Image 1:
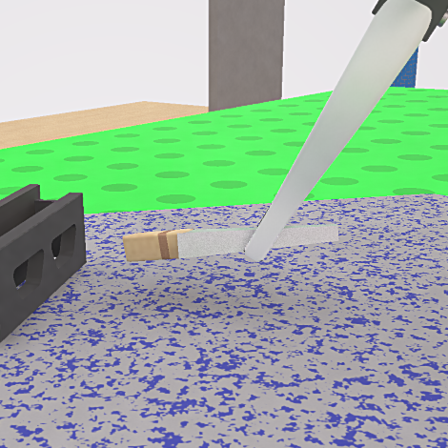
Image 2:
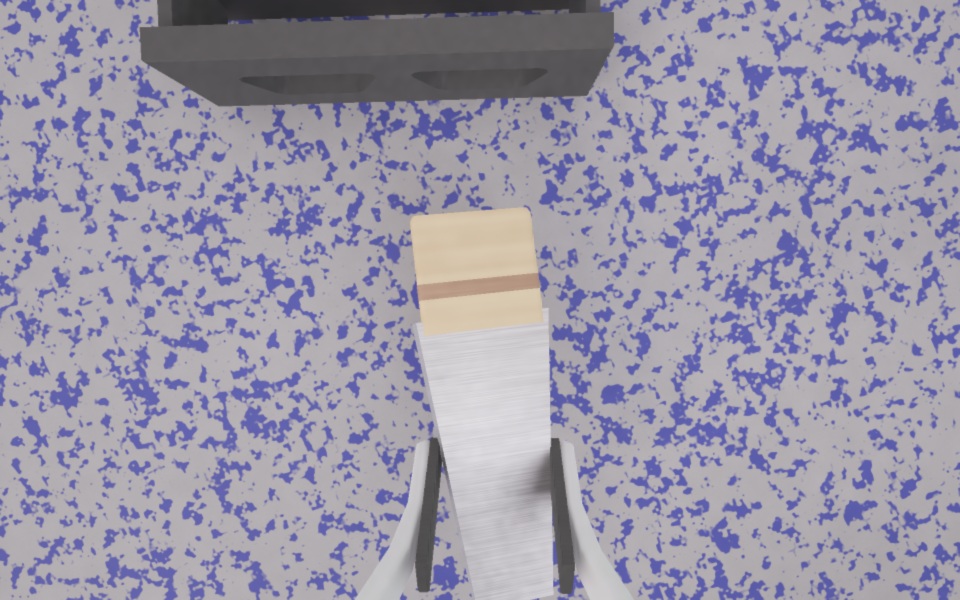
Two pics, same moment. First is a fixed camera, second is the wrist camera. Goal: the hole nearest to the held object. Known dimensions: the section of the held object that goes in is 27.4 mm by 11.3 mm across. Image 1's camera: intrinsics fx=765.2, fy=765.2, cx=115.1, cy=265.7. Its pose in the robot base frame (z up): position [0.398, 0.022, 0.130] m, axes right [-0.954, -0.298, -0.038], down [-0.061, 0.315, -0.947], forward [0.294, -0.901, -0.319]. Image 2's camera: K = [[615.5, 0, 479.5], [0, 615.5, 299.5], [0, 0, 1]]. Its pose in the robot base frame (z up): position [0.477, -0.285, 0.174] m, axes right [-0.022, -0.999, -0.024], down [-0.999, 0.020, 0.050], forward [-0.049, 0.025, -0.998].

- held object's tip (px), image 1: [129, 247]
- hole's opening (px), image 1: [64, 247]
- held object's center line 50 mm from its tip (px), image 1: [247, 238]
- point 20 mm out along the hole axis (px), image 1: [107, 249]
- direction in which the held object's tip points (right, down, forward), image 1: [-0.97, 0.07, 0.23]
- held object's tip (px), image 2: [467, 216]
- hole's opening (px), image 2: [480, 80]
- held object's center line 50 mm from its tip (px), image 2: [493, 434]
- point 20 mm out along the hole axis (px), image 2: [482, 167]
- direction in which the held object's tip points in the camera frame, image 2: [-0.12, -0.99, 0.05]
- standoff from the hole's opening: 31.5 mm
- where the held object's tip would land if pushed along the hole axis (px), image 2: [463, 76]
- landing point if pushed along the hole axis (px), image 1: [61, 243]
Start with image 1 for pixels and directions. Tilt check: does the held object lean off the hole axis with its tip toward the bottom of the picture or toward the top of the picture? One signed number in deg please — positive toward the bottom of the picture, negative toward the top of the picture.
7
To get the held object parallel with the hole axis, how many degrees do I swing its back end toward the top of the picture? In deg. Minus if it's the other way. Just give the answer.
-7
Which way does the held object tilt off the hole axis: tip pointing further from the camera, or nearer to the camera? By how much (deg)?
nearer, 4 degrees
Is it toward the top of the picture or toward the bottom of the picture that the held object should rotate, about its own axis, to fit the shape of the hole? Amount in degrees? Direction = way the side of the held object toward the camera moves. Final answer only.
down, 13 degrees
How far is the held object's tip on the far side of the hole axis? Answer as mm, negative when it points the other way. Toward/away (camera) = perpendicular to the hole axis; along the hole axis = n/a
-4.3
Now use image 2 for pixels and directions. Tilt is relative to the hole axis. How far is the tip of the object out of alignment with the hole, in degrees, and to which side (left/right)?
6 degrees, left
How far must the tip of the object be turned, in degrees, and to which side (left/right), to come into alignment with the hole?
6 degrees, right
